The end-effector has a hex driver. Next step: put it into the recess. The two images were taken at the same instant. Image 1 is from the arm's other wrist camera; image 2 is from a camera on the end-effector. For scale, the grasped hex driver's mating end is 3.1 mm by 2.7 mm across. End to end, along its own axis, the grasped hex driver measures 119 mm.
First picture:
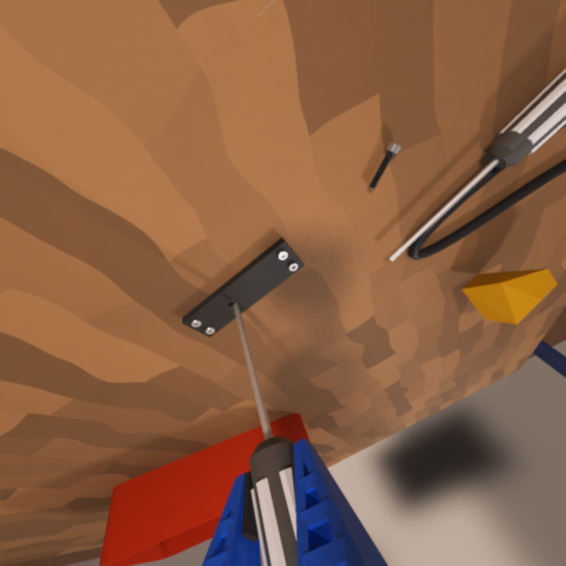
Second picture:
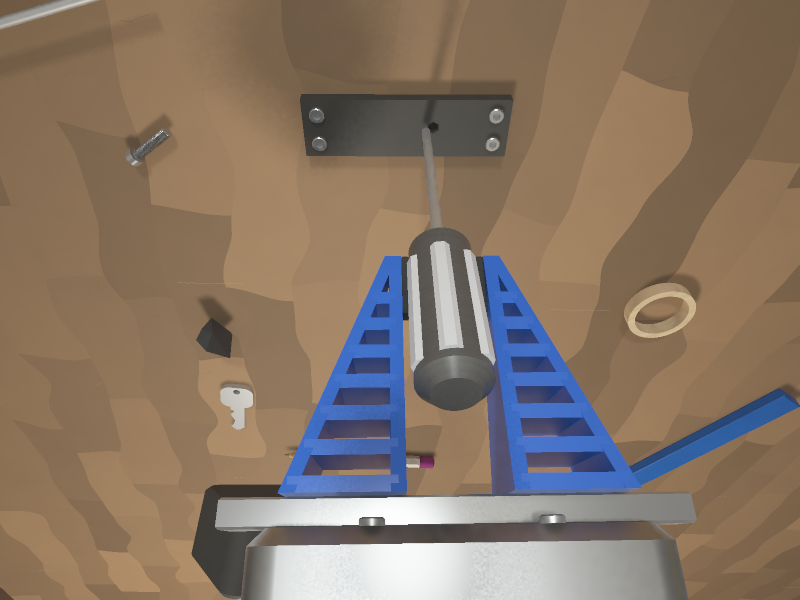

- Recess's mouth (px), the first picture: (231, 304)
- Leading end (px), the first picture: (235, 304)
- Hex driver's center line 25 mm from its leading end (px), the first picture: (244, 339)
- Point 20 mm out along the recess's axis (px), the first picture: (237, 331)
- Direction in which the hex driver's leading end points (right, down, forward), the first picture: [-0.30, -0.61, 0.73]
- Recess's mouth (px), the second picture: (433, 127)
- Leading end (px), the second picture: (425, 131)
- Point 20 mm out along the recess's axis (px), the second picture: (437, 153)
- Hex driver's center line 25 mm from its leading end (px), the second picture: (429, 164)
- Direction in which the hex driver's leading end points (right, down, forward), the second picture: [-0.01, -0.67, 0.74]
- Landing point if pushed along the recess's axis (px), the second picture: (425, 127)
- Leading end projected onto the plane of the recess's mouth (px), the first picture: (235, 301)
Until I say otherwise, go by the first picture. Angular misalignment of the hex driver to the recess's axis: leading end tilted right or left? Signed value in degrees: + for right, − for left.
-1
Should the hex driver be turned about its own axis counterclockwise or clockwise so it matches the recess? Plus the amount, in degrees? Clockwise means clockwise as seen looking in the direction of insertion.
Hard to tell from this view: somewhere between 12 degrees clockwise and 17 degrees counterclockwise. A closer look or another angle would help.
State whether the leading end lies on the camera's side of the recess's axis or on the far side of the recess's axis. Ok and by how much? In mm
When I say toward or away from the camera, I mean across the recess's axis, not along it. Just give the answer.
2 mm to the camera's side
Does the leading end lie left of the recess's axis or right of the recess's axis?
Right
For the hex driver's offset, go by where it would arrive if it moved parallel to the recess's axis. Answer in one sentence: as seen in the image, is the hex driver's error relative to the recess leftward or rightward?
Its error is rightward.
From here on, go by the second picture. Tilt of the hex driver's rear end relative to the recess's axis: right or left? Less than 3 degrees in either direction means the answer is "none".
none
